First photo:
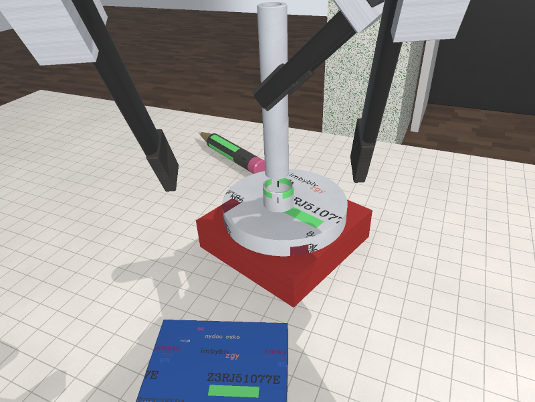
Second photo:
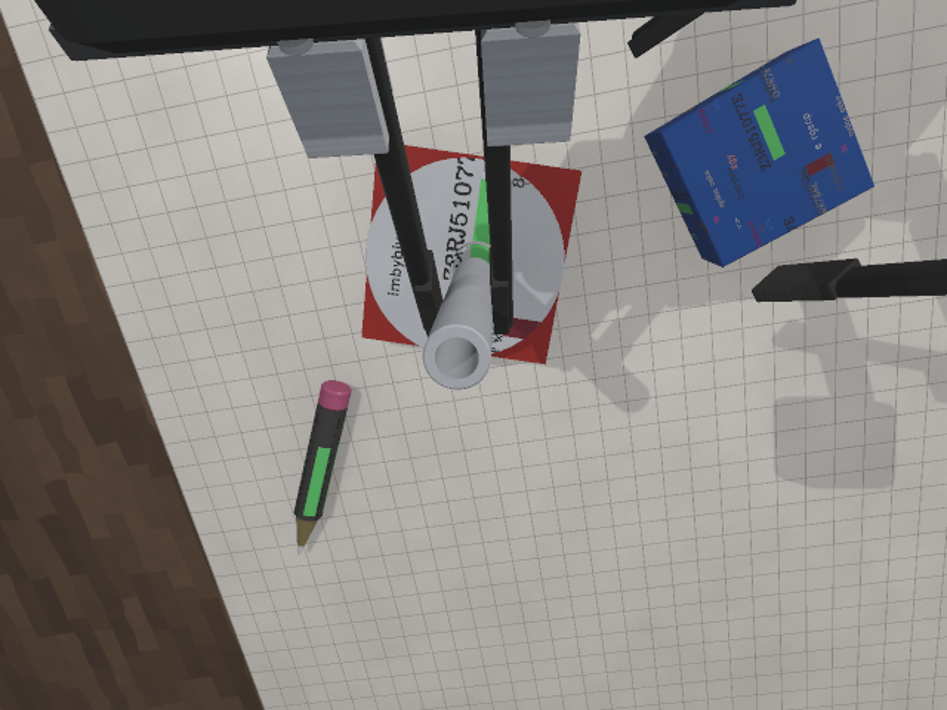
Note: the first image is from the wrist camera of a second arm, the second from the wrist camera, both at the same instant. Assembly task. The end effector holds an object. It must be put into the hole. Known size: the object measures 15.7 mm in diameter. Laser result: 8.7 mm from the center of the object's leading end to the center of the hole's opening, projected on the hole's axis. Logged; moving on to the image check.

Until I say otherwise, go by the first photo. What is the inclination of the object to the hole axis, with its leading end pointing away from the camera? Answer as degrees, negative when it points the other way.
-0.2
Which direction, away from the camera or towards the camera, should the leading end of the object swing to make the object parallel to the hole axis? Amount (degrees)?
away, 0.2°
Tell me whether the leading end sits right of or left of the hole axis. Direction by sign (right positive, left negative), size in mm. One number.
-0.7
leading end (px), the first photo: [277, 173]
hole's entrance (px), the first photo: [278, 184]
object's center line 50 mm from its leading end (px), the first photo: [274, 99]
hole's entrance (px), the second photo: [474, 271]
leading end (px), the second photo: [474, 277]
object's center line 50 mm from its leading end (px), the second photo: [467, 306]
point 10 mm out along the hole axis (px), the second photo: [473, 275]
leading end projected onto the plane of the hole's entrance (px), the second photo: [475, 273]
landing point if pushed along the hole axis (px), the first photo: [277, 184]
